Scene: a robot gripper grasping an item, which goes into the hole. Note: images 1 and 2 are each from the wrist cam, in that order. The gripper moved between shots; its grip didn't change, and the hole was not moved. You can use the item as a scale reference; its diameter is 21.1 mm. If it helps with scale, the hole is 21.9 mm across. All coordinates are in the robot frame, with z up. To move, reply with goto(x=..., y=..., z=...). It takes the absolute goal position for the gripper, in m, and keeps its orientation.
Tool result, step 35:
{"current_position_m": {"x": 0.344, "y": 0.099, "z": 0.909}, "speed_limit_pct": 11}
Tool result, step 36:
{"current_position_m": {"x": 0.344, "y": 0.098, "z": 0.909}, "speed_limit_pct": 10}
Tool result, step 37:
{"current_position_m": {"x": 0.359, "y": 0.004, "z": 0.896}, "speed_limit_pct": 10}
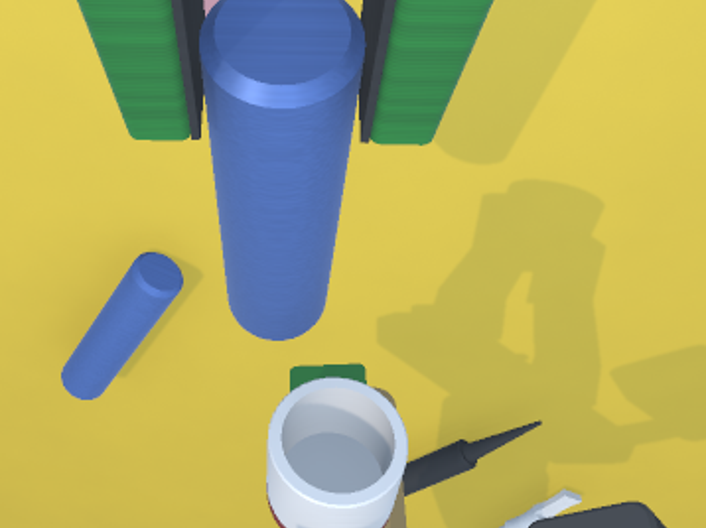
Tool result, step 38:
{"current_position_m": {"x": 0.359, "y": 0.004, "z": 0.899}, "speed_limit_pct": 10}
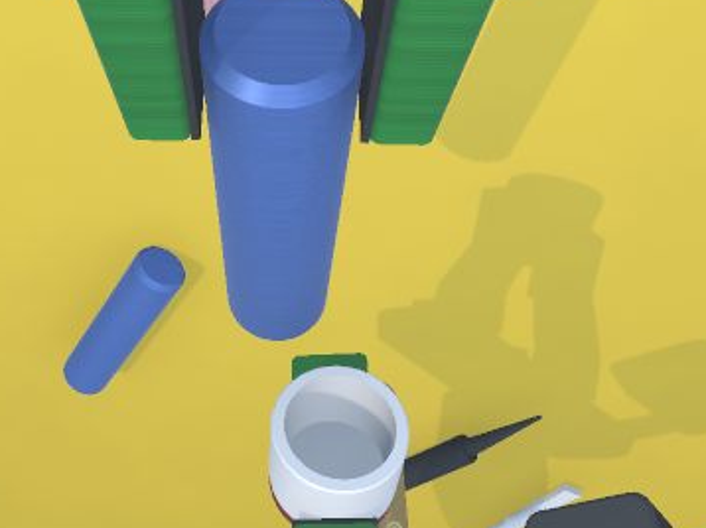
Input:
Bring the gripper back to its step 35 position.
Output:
goto(x=0.344, y=0.099, z=0.909)
